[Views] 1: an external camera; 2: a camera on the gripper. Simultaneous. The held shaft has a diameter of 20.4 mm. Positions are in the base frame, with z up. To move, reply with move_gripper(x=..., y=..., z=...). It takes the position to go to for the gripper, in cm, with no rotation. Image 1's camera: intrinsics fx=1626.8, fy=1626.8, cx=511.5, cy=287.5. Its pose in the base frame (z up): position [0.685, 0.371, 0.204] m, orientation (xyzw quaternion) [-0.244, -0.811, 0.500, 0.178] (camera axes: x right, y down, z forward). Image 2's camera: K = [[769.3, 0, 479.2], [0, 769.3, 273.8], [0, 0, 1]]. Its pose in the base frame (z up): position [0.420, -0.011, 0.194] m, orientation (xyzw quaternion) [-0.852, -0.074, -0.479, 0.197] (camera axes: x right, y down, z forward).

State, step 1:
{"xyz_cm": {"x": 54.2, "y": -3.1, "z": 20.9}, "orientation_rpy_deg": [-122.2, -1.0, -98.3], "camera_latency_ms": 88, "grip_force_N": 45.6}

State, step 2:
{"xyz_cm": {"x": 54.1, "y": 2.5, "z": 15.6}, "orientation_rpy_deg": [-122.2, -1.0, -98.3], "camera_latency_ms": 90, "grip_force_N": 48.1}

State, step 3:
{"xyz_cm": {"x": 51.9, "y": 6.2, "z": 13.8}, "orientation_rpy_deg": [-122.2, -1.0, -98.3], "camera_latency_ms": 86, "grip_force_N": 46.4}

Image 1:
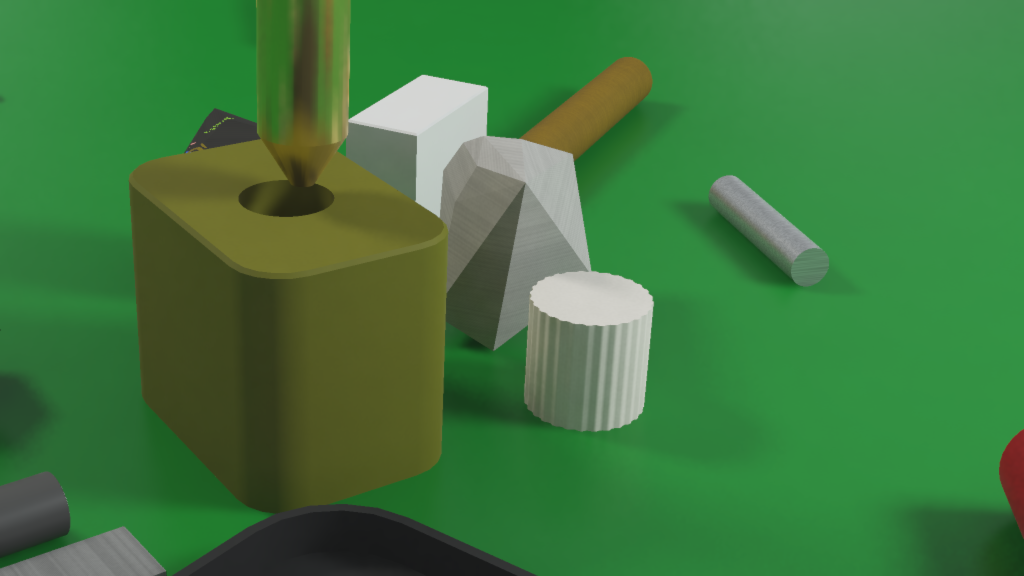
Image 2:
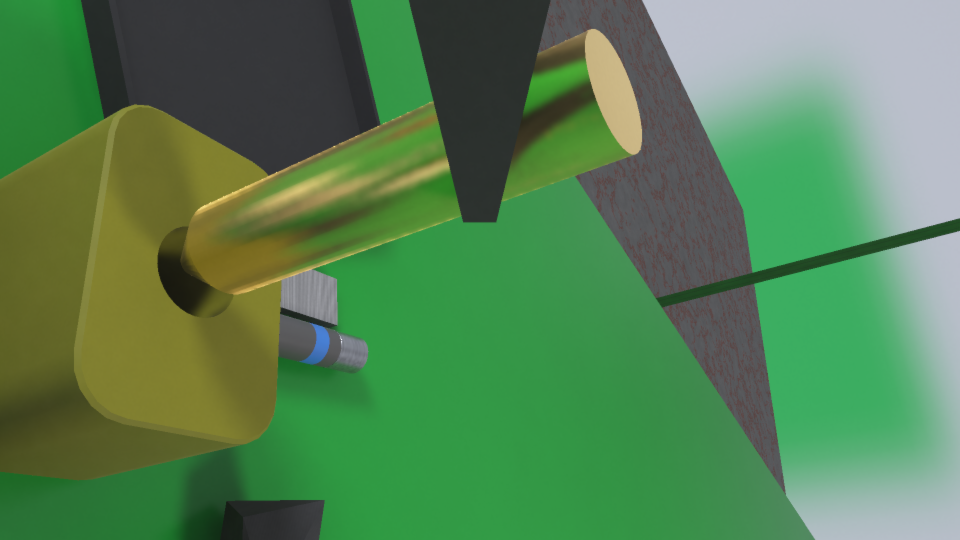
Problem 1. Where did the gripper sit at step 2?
{"x": 54.1, "y": 2.5, "z": 15.6}
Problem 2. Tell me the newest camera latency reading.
86 ms
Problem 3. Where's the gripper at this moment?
{"x": 51.9, "y": 6.2, "z": 13.8}
